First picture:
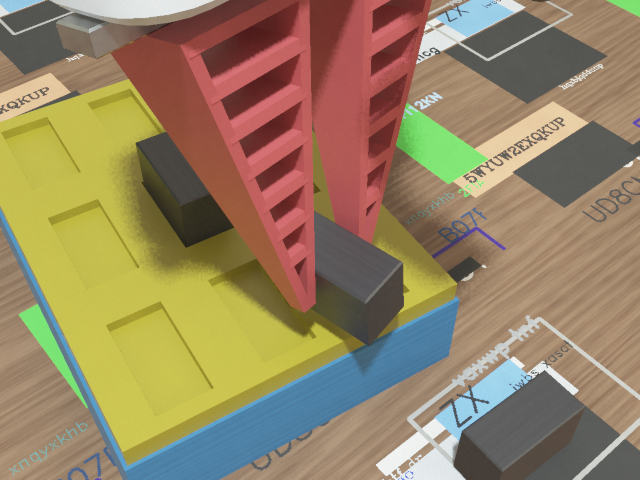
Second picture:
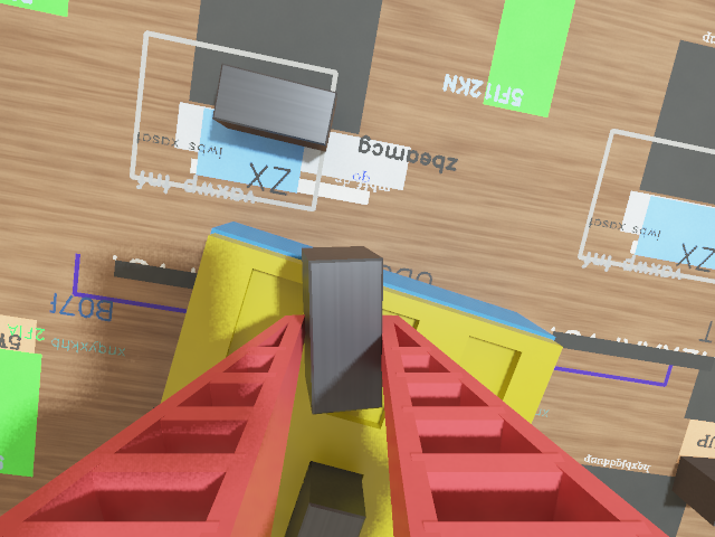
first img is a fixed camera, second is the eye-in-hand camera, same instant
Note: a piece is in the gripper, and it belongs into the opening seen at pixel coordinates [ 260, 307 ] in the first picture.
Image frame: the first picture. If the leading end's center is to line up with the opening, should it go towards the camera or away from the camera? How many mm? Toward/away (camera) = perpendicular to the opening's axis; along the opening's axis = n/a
5.6 mm away
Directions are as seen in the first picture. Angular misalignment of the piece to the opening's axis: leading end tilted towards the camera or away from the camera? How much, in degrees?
5.0° away
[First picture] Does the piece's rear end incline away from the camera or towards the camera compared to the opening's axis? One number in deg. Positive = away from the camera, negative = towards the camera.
-5.0
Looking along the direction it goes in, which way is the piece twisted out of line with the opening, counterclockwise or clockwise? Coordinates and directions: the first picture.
It's twisted 18.8° counterclockwise out of line.
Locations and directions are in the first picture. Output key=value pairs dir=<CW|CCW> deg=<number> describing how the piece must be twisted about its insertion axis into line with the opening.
dir=CW deg=18.8
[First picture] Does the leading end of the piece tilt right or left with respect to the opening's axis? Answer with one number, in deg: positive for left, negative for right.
-5.1
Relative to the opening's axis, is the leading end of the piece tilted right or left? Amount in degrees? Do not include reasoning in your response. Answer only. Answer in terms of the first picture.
5.1° right
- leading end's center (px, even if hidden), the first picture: (338, 296)
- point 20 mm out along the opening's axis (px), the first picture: (257, 266)
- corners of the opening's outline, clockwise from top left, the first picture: (207, 280), (257, 258), (316, 337), (264, 363)
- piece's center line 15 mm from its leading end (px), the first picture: (334, 268)
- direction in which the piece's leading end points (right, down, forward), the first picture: [0.09, 0.61, 0.79]
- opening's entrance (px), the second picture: (372, 367)
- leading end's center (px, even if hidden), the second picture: (333, 311)
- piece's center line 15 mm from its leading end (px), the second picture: (341, 327)
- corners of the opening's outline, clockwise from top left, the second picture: (364, 302), (420, 320), (380, 429), (325, 414)
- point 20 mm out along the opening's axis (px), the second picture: (379, 395)
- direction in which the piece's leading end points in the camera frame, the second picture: [-0.19, -0.17, 0.97]
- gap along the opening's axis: 11.4 mm
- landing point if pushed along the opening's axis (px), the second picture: (333, 302)
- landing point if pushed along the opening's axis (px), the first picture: (337, 319)
